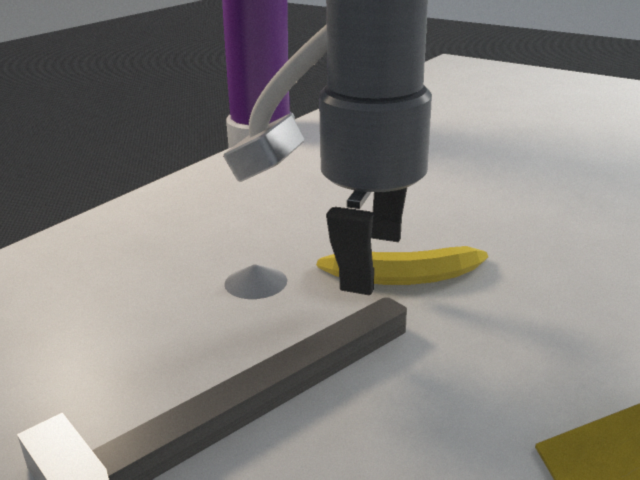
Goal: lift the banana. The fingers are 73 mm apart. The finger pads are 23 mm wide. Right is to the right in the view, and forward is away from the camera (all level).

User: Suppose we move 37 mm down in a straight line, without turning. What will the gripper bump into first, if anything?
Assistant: The banana
